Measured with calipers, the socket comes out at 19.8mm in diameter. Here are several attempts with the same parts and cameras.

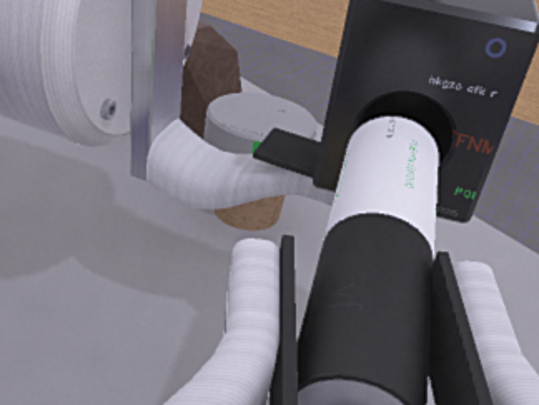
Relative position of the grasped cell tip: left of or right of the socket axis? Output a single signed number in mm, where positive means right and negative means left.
-1.8
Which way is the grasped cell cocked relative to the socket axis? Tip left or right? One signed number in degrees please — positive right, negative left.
0.0
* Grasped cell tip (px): (392, 155)

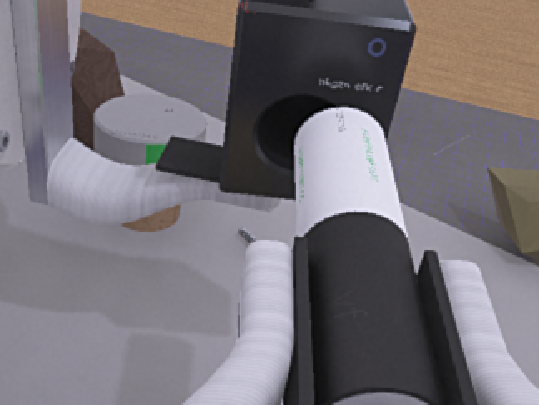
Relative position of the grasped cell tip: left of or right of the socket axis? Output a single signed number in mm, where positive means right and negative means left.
7.9
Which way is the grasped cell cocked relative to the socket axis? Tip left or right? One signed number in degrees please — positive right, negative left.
0.0
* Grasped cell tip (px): (339, 145)

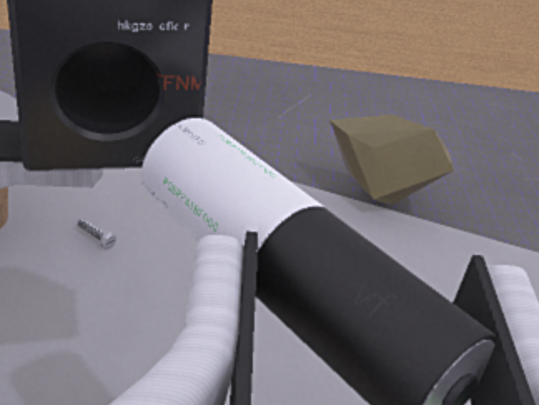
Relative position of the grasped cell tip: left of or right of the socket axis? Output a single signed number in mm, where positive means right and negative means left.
11.6
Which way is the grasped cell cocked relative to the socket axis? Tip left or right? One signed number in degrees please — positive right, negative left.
-26.1
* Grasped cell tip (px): (182, 160)

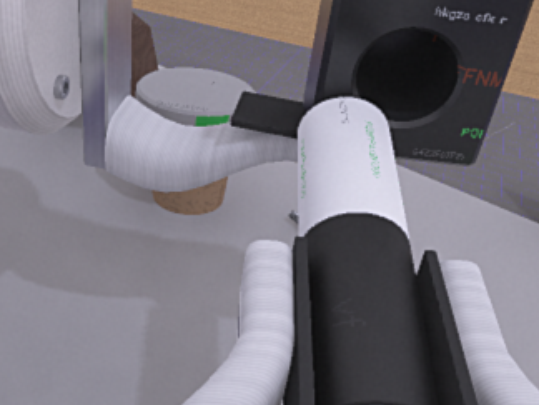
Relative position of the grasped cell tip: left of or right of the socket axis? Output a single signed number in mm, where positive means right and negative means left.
-14.6
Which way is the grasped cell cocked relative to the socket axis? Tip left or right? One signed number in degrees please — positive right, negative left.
2.3
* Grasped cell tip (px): (343, 134)

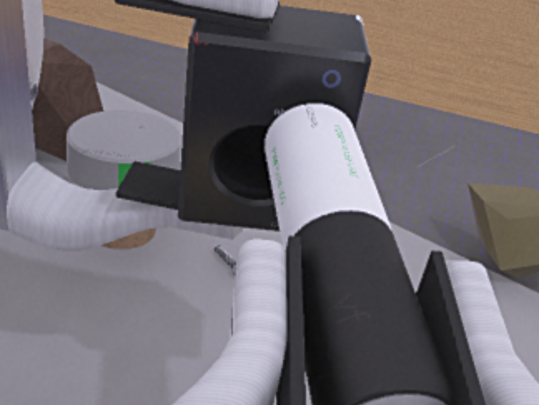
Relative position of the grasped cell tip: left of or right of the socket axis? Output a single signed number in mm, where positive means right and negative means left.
10.7
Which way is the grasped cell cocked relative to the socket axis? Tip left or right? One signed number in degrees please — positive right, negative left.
-7.0
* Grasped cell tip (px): (309, 141)
